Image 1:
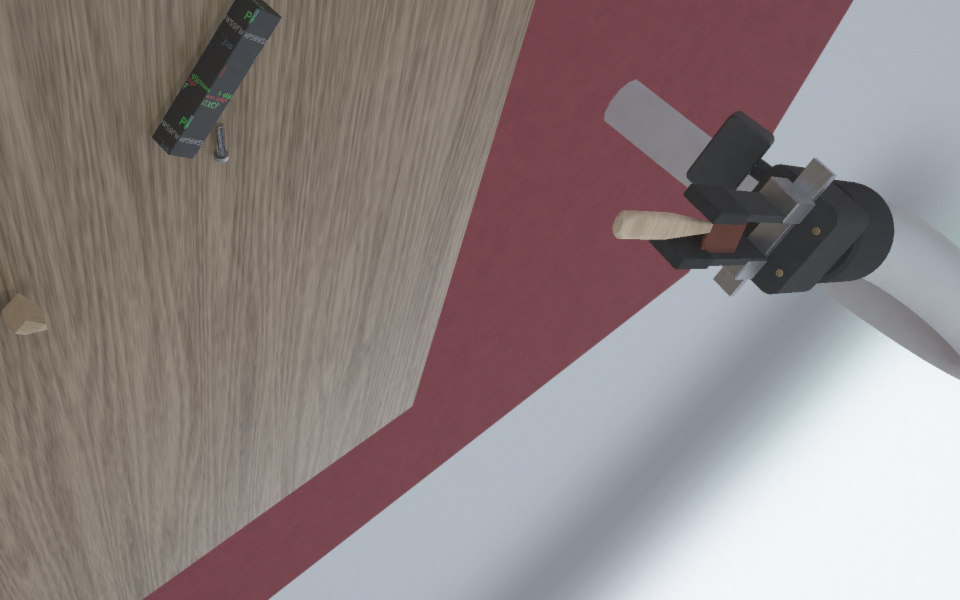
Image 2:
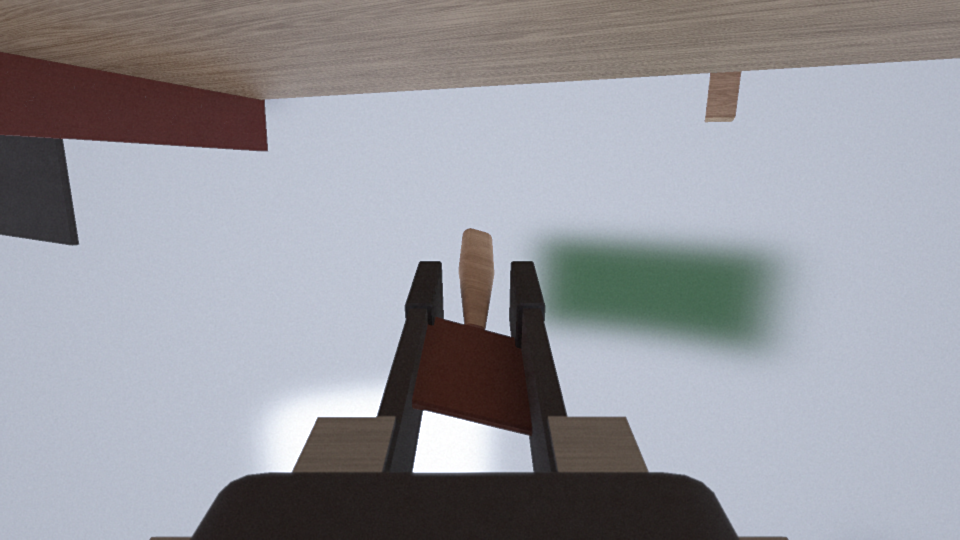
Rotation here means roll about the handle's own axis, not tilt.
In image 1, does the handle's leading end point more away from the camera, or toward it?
toward
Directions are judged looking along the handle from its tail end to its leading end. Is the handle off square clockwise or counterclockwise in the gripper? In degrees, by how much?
clockwise, 16.9°
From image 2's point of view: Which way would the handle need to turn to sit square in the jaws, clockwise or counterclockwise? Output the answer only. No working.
counterclockwise
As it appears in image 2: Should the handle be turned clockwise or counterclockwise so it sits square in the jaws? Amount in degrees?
counterclockwise, 16.9°
